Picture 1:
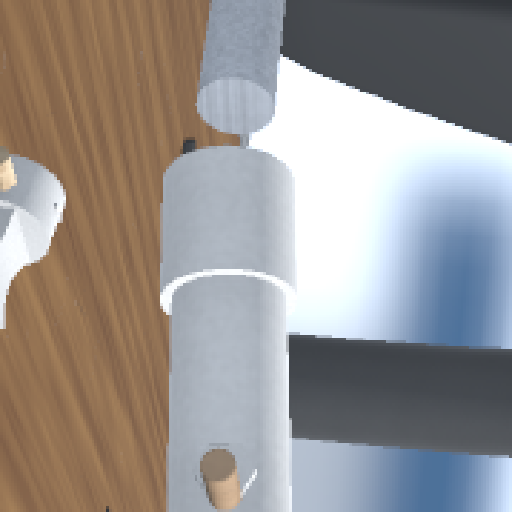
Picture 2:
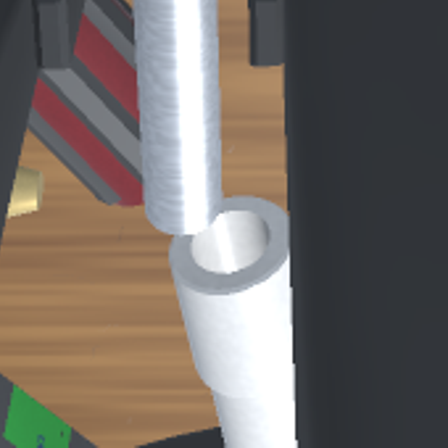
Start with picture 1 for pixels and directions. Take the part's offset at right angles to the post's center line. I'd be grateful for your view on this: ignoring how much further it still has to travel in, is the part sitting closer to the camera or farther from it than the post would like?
farther
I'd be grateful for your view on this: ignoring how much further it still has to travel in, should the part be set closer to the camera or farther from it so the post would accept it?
closer
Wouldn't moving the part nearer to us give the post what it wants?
Yes
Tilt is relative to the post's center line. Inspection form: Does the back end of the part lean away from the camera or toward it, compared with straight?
The back end leans 9° away from the camera.
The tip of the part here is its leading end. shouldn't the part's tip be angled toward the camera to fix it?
no
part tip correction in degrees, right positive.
6
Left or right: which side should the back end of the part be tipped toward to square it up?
Left
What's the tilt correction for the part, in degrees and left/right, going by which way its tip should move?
6° right
